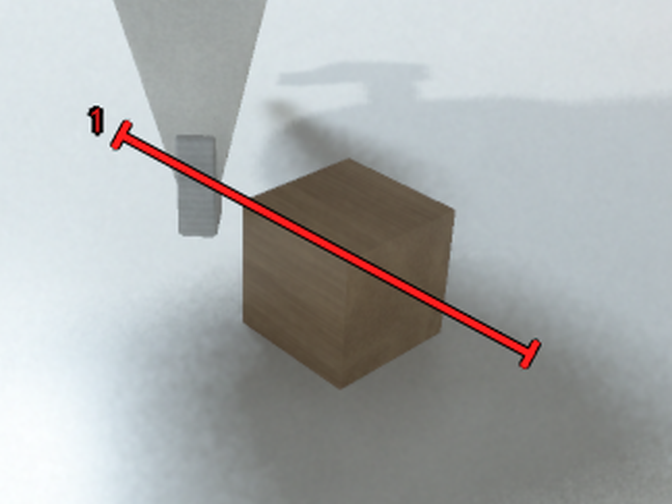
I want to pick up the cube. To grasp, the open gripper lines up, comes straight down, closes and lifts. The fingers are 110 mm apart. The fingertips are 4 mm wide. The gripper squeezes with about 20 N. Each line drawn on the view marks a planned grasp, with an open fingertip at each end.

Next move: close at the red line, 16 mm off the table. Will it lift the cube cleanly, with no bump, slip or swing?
Yes.
